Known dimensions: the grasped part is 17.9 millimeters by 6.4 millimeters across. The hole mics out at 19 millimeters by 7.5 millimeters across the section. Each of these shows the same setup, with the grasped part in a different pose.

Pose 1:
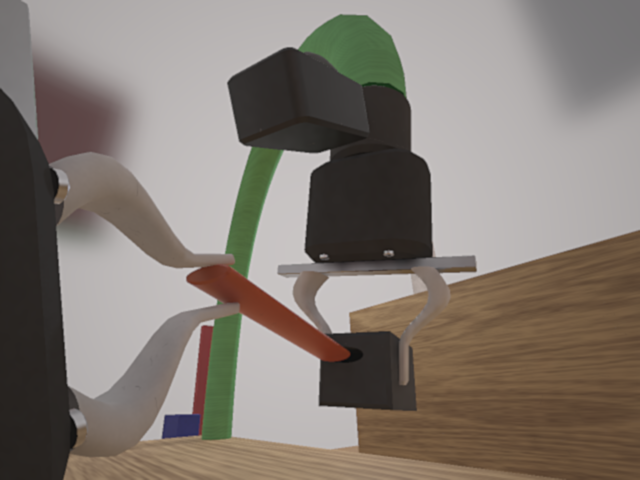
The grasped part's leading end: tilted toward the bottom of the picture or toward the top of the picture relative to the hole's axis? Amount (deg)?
6° down

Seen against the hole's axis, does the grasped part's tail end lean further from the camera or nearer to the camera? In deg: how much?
4° further

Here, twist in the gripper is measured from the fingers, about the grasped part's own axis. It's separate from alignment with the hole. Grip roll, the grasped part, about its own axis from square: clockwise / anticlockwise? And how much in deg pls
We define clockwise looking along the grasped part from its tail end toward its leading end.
1° anticlockwise

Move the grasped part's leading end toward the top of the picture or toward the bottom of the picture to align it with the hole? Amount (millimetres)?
1.8 mm up

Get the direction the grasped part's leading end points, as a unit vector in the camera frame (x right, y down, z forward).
[0.47, 0.50, 0.73]

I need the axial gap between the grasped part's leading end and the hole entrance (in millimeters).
1.3

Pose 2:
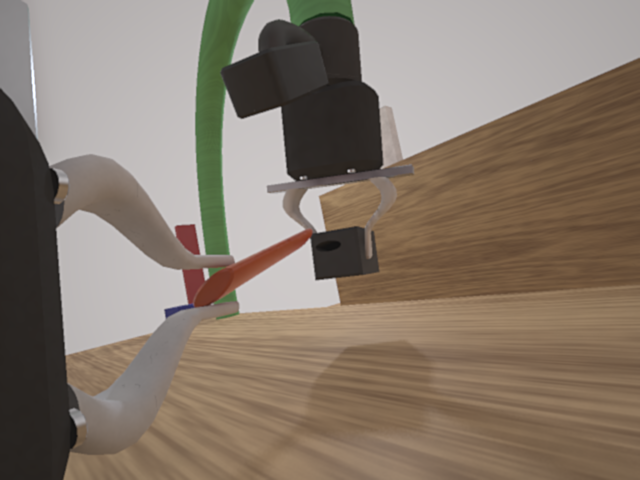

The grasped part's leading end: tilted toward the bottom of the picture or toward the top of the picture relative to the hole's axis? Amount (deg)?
11° up

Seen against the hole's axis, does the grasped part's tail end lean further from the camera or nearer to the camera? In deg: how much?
9° nearer

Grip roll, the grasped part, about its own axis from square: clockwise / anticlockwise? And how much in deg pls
32° anticlockwise

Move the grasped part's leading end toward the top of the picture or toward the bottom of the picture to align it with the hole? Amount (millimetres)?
1.8 mm down

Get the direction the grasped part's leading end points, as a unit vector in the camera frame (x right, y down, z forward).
[0.25, -0.19, 0.95]

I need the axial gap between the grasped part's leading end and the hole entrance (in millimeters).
59.4

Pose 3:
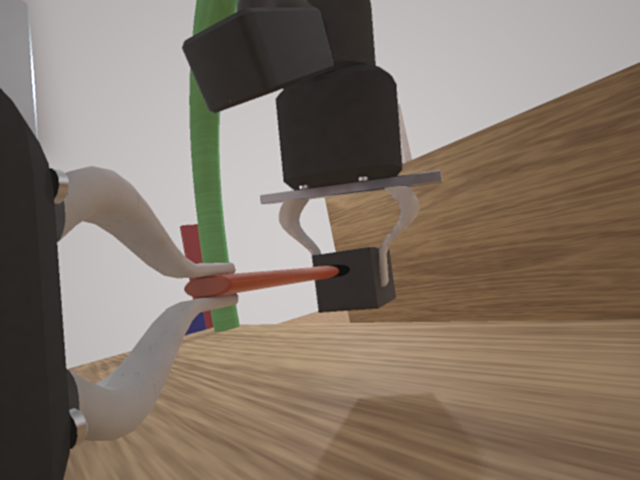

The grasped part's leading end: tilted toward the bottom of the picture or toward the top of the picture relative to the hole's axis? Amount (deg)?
0°

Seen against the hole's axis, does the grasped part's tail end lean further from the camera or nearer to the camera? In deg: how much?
0°

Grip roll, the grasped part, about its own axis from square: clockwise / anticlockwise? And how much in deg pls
0°

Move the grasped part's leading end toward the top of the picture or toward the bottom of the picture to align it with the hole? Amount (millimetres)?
0.0 mm

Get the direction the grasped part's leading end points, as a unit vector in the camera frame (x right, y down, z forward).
[0.41, 0.01, 0.91]

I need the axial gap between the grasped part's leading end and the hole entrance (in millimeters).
16.2

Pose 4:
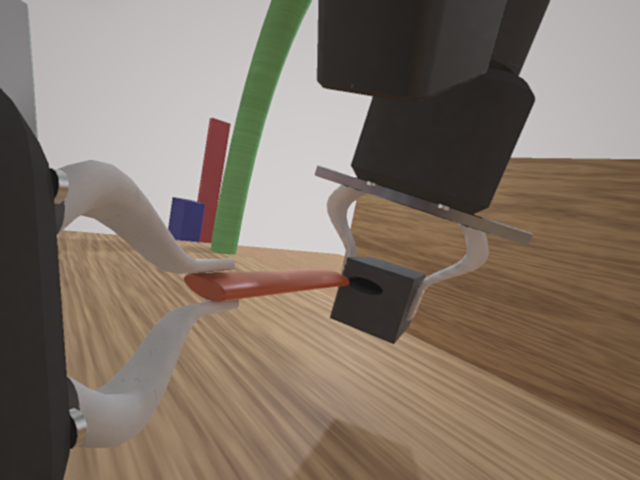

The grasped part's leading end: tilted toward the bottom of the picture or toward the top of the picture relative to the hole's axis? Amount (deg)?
3° down

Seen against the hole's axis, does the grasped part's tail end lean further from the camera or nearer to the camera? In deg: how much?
4° further

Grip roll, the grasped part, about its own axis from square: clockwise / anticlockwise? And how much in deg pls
24° clockwise

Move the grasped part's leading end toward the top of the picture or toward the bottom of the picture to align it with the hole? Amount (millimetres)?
7.4 mm down

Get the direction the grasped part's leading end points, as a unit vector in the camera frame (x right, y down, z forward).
[0.49, 0.04, 0.87]

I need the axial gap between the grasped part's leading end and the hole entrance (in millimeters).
3.3

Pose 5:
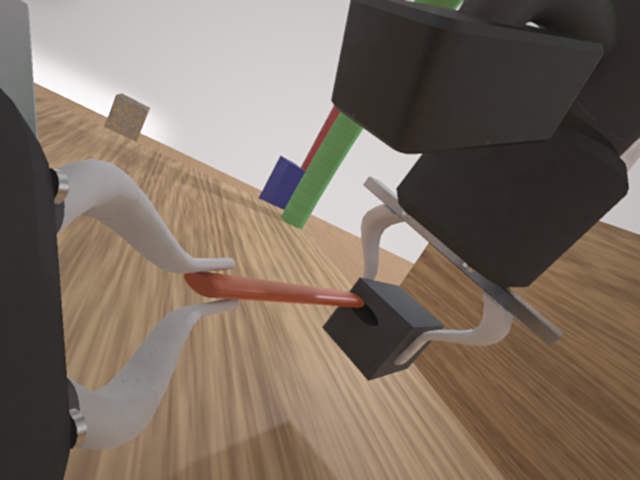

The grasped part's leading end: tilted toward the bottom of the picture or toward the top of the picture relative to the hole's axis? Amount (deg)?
0°

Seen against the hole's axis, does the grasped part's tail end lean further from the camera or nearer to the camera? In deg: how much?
0°

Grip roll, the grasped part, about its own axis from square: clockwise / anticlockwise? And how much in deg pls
22° clockwise

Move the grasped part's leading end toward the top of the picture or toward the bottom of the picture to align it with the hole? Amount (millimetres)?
5.9 mm down

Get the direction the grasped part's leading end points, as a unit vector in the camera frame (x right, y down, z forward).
[0.58, 0.16, 0.80]

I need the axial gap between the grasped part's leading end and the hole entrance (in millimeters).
0.8
